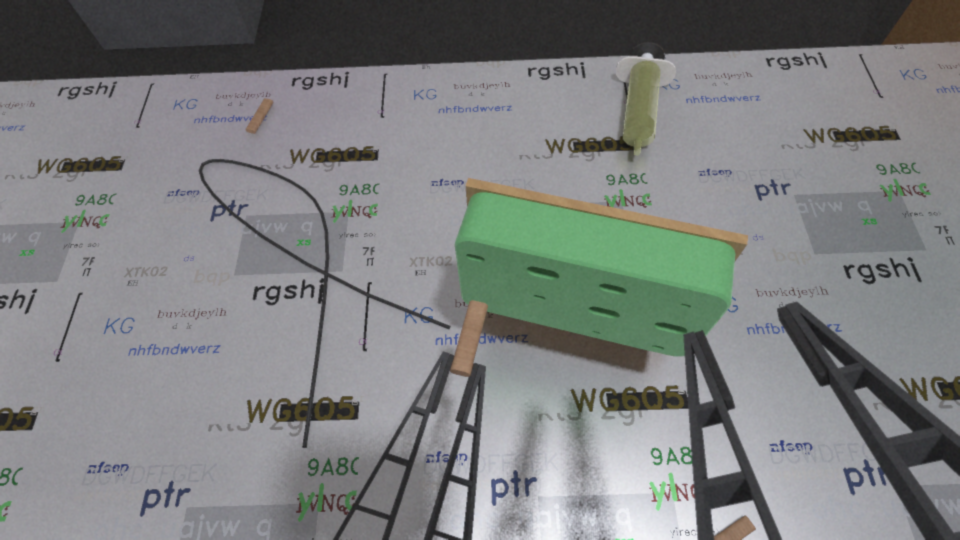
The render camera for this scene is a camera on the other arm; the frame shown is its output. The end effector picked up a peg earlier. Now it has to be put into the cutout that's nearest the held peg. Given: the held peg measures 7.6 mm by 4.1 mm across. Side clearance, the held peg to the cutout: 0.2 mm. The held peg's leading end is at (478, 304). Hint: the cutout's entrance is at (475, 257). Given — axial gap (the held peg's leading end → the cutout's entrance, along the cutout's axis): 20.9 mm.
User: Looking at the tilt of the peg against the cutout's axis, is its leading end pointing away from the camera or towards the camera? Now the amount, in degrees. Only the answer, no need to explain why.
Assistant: away, 8.0°

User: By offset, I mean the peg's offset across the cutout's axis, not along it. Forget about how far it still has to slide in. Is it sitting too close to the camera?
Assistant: Yes

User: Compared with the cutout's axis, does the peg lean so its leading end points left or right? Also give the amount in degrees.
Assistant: left, 1.6°

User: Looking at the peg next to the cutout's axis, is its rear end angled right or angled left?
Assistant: right

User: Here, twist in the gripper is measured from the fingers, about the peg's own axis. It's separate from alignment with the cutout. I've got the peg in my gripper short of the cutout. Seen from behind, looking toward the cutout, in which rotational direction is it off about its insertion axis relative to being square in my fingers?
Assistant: Counter-clockwise

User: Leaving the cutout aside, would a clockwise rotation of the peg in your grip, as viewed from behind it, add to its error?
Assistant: No
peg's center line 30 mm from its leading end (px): (460, 372)
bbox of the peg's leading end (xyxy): [469, 300, 487, 308]
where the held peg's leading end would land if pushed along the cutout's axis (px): (492, 259)
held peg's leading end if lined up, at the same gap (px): (461, 301)
